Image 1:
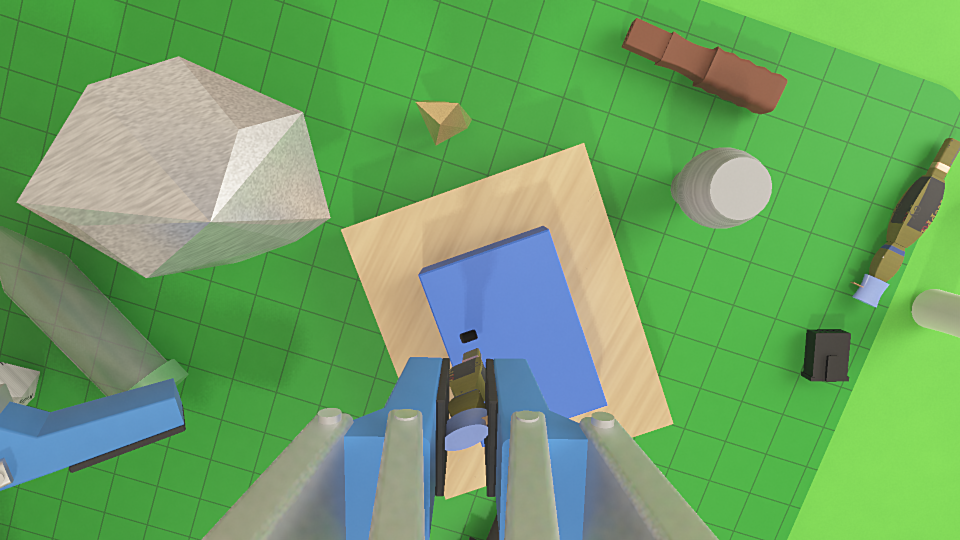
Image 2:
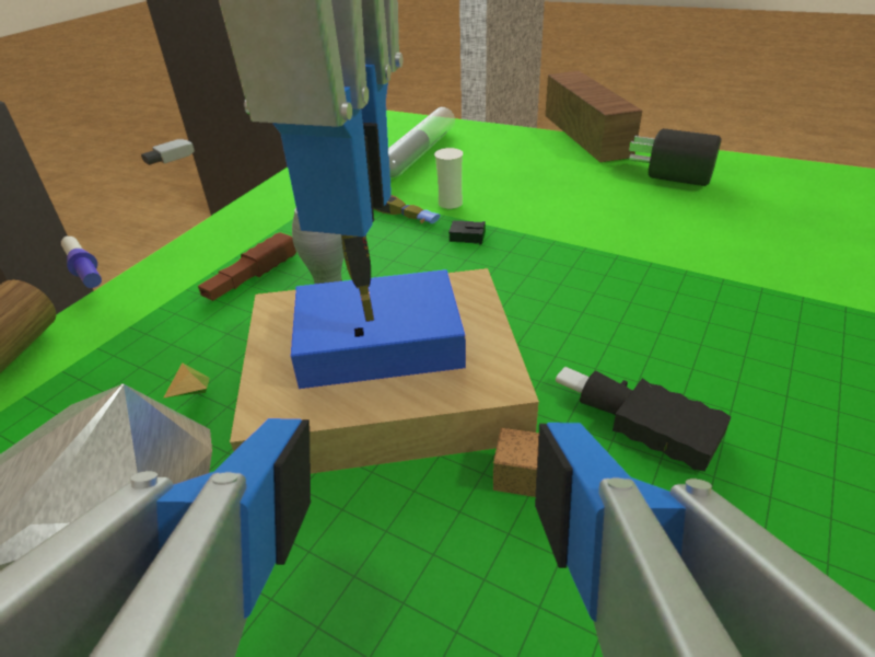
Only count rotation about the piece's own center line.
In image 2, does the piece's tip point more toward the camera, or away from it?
away
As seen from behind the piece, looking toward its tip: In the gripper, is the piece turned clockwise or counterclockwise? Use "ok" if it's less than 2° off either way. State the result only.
counterclockwise
